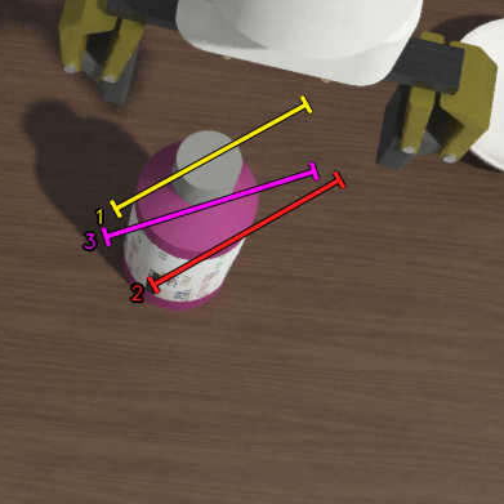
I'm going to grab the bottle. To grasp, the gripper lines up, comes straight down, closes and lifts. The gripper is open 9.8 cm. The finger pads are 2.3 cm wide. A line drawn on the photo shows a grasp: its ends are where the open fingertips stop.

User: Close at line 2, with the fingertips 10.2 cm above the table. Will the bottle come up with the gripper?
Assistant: No
